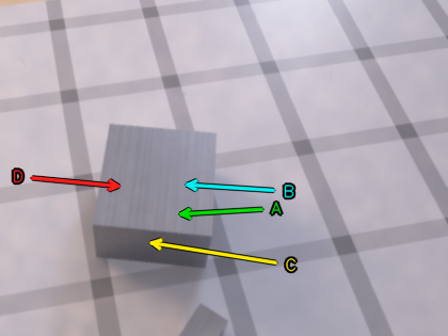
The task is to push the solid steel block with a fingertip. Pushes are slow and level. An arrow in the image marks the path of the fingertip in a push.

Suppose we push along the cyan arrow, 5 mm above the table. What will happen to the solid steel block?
It slides, and turns counterclockwise by about 25° (seen from above).
